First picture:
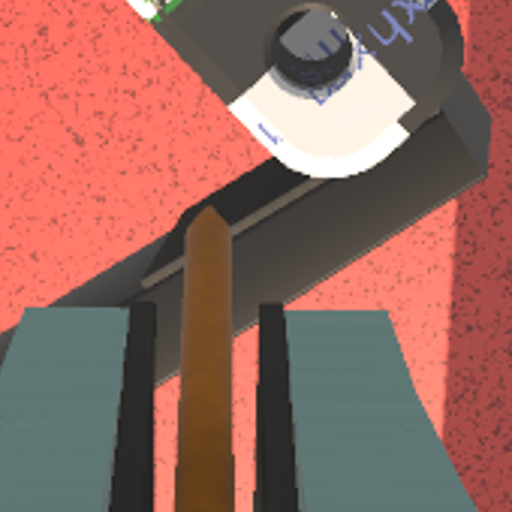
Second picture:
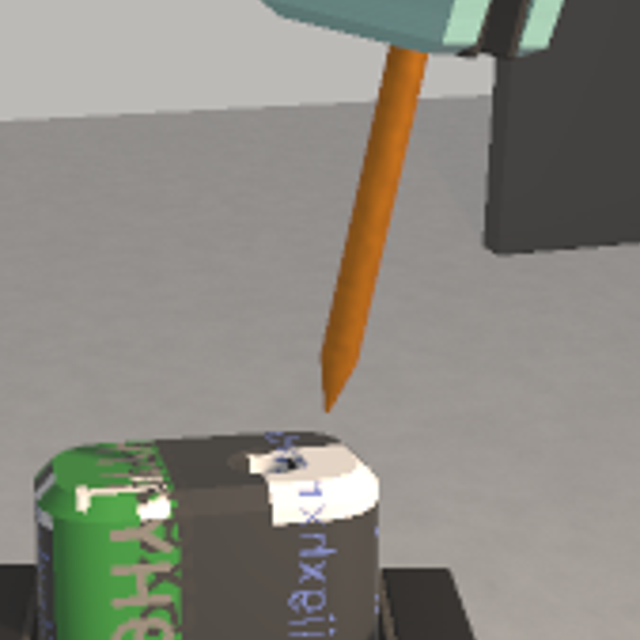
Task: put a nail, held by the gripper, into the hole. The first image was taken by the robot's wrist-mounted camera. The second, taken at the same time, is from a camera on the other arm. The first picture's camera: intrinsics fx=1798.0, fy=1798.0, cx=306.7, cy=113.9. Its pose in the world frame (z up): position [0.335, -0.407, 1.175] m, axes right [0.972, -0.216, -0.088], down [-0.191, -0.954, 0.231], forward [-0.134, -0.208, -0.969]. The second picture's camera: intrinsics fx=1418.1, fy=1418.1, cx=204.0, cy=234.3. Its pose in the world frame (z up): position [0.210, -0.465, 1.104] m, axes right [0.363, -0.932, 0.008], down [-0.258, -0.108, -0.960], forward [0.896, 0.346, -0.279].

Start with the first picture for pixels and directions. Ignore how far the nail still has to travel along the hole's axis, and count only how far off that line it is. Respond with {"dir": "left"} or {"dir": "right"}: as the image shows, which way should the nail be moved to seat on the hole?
{"dir": "right"}
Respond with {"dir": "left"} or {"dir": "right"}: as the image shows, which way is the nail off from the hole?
{"dir": "left"}
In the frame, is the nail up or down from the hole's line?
It's down from the line in the frame.
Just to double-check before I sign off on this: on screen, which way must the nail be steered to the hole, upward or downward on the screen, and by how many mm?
Upward, 10 mm
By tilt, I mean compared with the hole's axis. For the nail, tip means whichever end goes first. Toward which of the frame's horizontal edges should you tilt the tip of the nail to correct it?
Toward the bottom edge
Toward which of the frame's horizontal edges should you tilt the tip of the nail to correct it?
Toward the bottom edge
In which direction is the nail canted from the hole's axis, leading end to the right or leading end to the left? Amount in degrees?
left, 3°
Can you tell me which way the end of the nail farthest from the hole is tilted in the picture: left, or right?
Right
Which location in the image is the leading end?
[209, 208]
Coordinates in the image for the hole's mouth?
[311, 51]
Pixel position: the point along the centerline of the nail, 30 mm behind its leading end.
[205, 441]
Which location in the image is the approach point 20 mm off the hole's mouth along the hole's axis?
[309, 89]
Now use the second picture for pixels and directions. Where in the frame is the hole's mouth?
[266, 461]
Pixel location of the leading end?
[327, 411]
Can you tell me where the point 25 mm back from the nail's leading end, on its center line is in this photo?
[396, 102]
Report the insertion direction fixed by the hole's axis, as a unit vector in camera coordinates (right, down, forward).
[0.02, 0.99, 0.17]
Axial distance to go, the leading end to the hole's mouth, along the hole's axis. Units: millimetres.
8 mm
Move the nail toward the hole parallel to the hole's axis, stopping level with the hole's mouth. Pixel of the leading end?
[327, 505]
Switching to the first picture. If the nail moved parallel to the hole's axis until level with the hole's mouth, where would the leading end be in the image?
[215, 186]
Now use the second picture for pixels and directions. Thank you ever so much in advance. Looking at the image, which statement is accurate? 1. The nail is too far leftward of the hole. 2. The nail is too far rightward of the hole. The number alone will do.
2
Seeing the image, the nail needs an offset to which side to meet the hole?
The left
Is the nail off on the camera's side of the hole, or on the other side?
the camera's side
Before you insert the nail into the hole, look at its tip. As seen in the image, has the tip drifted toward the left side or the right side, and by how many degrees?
The left side, 12 degrees
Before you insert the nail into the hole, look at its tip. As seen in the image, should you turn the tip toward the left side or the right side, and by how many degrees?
The right side, 12 degrees
